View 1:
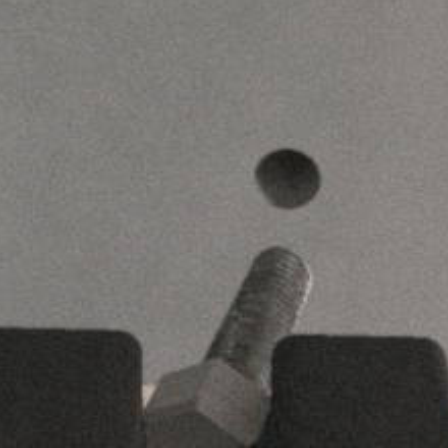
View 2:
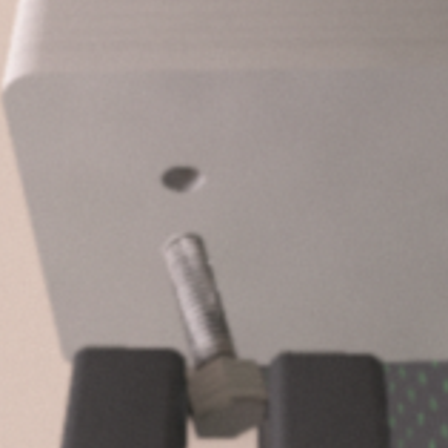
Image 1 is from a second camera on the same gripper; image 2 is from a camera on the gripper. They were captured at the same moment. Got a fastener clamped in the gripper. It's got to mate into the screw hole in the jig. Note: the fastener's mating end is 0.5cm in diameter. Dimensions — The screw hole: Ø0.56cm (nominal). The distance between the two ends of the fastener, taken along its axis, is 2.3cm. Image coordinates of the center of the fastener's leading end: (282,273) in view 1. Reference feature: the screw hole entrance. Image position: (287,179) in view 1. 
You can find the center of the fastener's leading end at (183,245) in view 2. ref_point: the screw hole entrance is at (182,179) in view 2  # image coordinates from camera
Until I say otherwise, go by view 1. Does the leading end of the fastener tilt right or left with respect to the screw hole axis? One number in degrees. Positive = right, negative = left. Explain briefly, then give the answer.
Leading end at (282,273)
20 mm back along its center line: (207,435)
If it were straight, that would be at (278,432)
The difference has a component of 71.2 px left
At about 15.37 px/mm, that's 71.2 / 15.37 = 4.6 mm
Its rear end leans asin(4.6 / 20) = 13° that way, so its leading end points right
Answer: 13
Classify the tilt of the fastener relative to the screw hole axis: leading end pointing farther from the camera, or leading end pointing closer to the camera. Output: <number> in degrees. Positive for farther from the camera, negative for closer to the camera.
-3
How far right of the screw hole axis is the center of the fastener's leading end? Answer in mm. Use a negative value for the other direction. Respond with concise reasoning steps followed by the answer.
Leading end at (282,273), screw hole at (287,179)
Gap along the axis ≈ 11.5 mm
Pushed straight in, it lands at (284,203)
Its miss has a component of 2.6 px left
Scale that way ≈ 11.88 px/mm
Offset = 2.6 / 11.88 = 0.2 mm
Answer: -0.2
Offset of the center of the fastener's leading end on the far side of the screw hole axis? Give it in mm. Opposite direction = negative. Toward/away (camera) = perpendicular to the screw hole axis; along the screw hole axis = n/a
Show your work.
View 1: leading end at (282,273), screw hole at (287,179)
View 2: leading end at (183,245), screw hole at (182,179)
Let g be the gap along the axis, d the offset away from view 1's camera, and s the offset to the right in view 1
s ≈ -0.2 mm
In view 1 it looks 7.1 mm out along the axis: 0.45 g + 0.89 d = 7.1
In view 2 it looks 7.8 mm out along the axis: 0.8 g - 0.6 d + 0.02 s = 7.8
Solving: g = 11.4 mm, d = 2.2 mm
Answer: 2.2
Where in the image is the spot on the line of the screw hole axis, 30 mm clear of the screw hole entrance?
(283,389)
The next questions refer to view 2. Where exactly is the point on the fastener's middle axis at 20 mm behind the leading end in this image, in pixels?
(226,399)
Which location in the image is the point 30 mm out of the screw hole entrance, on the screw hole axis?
(181,405)
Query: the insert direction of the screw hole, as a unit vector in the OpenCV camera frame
[-0.03, -0.69, 0.72]
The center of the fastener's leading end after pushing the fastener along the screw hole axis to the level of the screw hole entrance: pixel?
(183,168)
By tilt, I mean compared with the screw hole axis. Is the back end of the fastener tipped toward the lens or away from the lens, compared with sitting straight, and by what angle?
Toward the lens, 3°
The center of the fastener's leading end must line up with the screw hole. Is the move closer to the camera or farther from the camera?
farther
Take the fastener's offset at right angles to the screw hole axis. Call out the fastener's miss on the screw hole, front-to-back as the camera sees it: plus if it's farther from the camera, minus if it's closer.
-2.3 mm
